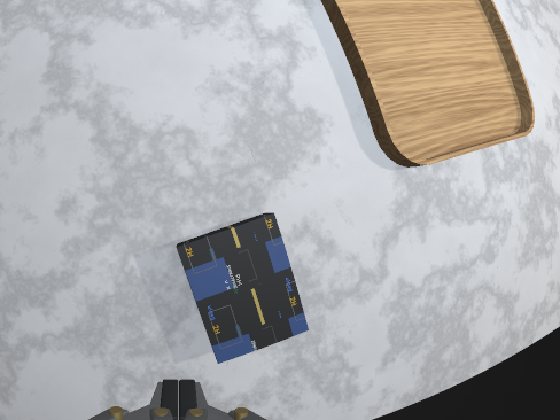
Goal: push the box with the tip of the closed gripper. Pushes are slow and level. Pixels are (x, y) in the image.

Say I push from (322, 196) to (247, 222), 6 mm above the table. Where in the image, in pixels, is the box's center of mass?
(242, 287)

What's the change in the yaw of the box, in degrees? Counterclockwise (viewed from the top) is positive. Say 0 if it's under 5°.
29
